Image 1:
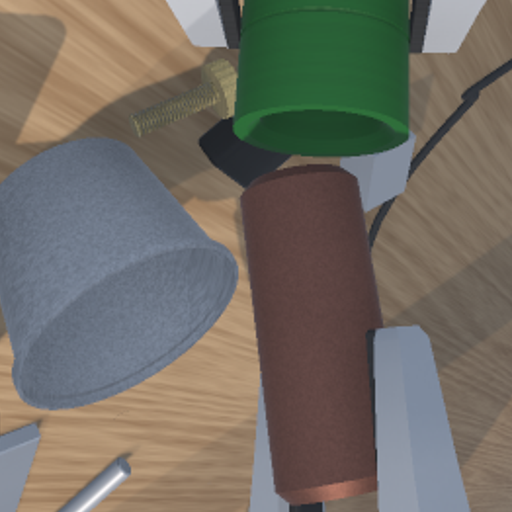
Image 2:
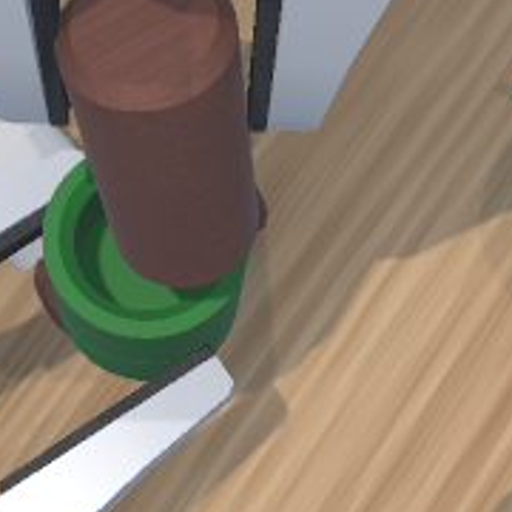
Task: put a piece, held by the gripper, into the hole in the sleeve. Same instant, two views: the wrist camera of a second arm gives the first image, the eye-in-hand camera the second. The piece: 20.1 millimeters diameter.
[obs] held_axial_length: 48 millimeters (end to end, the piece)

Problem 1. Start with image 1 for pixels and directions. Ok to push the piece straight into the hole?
Not yet. Tilt the piece's rear end 11 degrees to the left, pivoting on its tip. Shift the piece 3.7 mm to the right and 4.4 mm nearer to the camera. Then guide it straight in.
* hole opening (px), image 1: (321, 133)
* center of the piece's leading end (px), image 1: (297, 178)
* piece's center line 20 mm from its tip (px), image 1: (315, 299)
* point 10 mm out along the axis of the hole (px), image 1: (319, 192)
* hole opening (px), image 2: (146, 234)
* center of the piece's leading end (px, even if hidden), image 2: (186, 226)
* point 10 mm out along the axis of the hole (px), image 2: (145, 212)
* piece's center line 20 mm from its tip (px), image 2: (170, 153)
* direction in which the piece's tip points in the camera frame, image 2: [0.12, 0.55, 0.83]
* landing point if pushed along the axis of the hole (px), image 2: (185, 241)
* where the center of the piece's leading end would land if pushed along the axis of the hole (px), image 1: (299, 140)
